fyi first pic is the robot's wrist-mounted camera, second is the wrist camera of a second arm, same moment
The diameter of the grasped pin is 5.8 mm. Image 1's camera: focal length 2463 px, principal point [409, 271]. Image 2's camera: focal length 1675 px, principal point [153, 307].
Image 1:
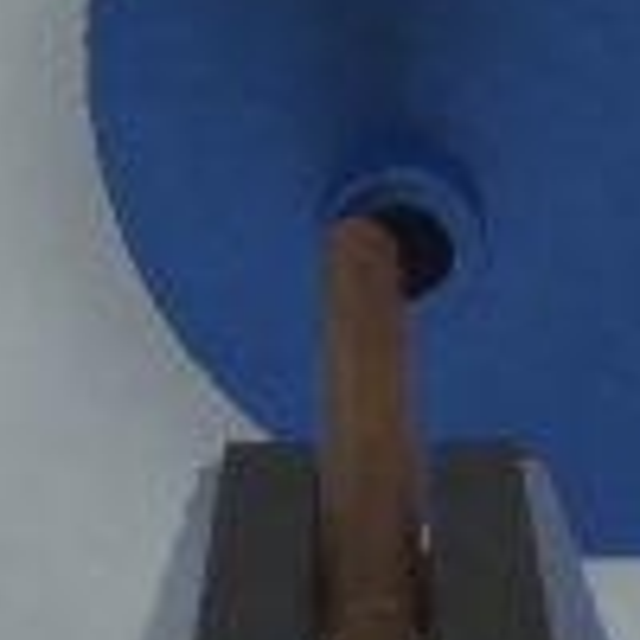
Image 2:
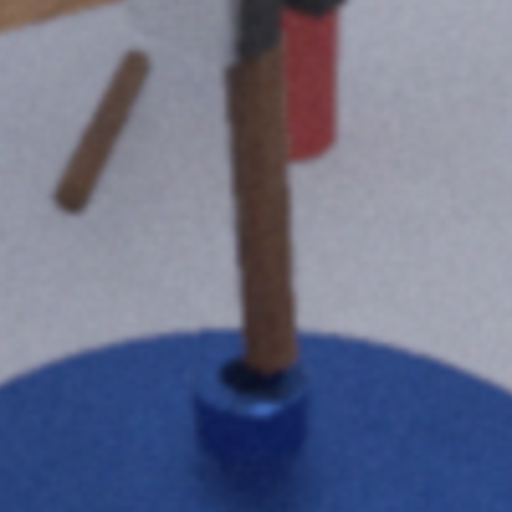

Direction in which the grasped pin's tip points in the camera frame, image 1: [-0.04, -0.41, 0.91]
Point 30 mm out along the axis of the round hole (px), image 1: [410, 444]
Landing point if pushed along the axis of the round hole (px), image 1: [355, 252]
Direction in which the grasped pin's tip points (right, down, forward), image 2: [0.09, 0.84, 0.54]
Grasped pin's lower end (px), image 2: [270, 357]
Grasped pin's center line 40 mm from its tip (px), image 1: [371, 553]
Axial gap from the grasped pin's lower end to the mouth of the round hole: 0.3 mm
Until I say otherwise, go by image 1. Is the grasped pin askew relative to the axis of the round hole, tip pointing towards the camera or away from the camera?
Towards
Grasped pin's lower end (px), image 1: [355, 253]
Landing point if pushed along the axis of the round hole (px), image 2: [270, 359]
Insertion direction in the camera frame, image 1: [-0.02, -0.38, 0.93]
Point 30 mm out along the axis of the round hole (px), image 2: [249, 110]
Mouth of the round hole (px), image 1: [403, 253]
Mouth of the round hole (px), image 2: [251, 374]
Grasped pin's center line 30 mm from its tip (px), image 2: [255, 94]
